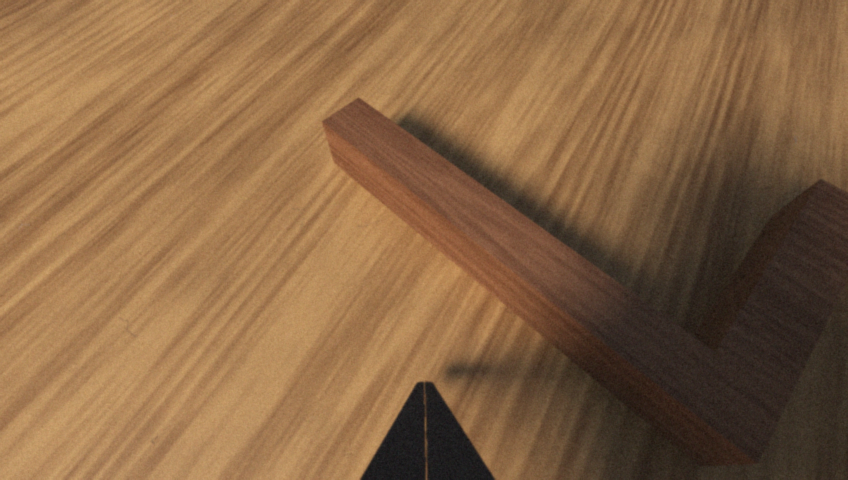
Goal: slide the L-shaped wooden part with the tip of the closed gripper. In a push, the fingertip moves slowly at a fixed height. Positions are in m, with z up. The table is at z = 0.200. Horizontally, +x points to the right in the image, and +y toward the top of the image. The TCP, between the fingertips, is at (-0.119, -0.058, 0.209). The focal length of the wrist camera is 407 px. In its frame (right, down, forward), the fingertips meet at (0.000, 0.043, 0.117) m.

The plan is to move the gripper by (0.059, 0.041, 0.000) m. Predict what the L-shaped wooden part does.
It slides along with almost no turn.

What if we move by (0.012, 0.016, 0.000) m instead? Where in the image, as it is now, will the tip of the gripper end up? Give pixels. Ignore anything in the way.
(462, 333)

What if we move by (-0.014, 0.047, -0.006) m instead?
(385, 253)

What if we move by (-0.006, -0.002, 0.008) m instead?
(403, 389)
